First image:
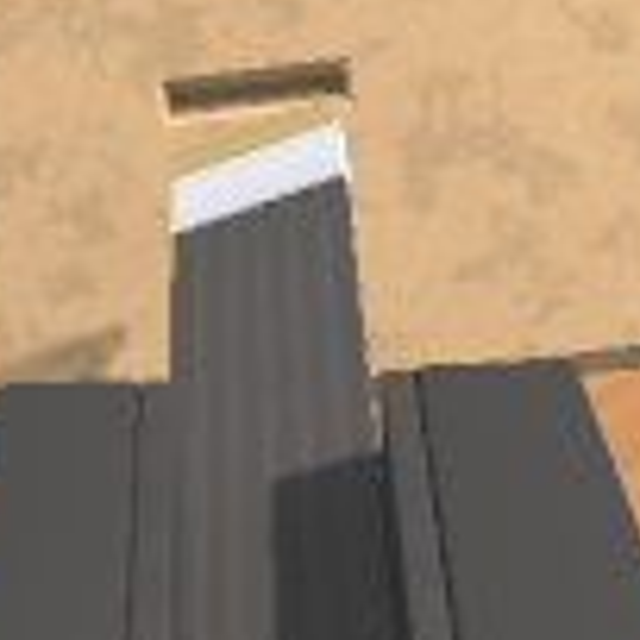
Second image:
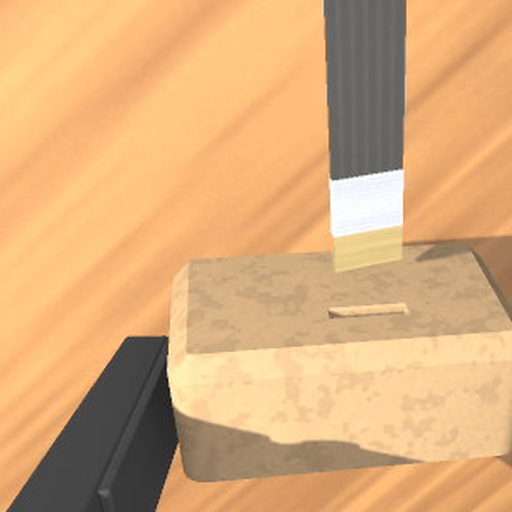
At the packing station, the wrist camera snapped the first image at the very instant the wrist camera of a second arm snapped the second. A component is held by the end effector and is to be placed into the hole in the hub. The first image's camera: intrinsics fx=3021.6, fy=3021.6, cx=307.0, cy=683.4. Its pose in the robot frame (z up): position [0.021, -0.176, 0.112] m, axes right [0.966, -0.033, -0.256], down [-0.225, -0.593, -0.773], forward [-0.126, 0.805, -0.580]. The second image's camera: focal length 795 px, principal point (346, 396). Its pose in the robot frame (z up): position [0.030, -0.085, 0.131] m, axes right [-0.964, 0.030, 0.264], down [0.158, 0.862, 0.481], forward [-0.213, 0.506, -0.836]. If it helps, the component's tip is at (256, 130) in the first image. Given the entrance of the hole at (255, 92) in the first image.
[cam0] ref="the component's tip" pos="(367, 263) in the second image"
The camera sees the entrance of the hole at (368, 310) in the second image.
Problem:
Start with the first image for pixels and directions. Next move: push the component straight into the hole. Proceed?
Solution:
No. Turn the component 12° clockwise, as seen from its tail end. Then push it straight in.
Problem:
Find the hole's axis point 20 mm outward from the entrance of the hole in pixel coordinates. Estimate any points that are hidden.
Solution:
(248, 251)
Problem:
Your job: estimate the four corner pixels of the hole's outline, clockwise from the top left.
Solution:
(163, 86), (342, 63), (346, 97), (168, 120)
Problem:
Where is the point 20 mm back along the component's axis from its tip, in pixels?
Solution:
(263, 302)
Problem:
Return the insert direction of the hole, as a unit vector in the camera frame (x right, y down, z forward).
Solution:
[0.00, -0.49, 0.87]
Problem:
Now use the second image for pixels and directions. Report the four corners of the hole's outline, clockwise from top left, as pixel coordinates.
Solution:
(330, 309), (403, 304), (405, 311), (332, 317)
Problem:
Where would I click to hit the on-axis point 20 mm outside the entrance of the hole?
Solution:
(372, 132)
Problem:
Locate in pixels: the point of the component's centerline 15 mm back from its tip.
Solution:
(366, 123)
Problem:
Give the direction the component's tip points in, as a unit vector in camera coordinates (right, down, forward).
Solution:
[0.02, 0.80, 0.61]
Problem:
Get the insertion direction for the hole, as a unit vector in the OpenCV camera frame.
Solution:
[0.00, 0.79, 0.61]
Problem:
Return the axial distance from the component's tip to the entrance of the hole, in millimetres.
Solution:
6.0
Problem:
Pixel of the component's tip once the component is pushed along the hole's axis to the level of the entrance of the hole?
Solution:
(366, 311)
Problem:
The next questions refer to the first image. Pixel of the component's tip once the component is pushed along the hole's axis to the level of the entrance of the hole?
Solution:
(258, 87)
